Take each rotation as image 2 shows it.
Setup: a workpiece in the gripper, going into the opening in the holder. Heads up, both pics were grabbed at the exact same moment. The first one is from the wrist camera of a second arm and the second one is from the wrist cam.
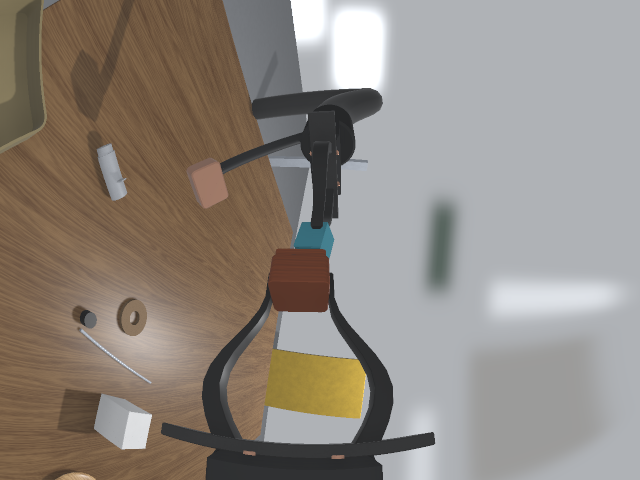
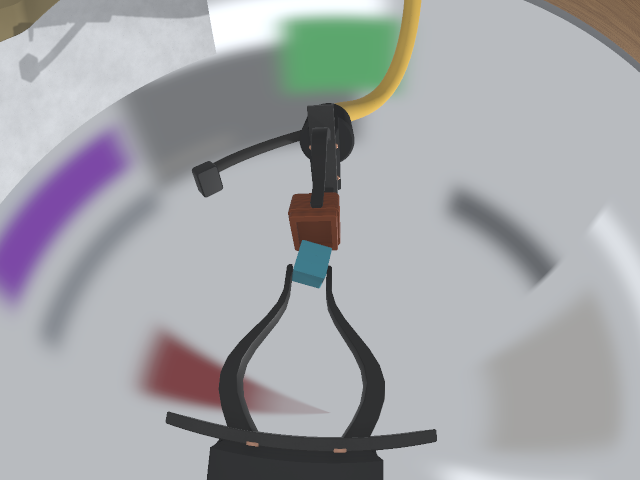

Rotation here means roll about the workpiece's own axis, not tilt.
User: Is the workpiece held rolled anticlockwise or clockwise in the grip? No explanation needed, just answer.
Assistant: clockwise
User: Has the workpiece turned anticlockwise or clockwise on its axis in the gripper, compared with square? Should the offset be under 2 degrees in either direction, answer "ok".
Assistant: clockwise
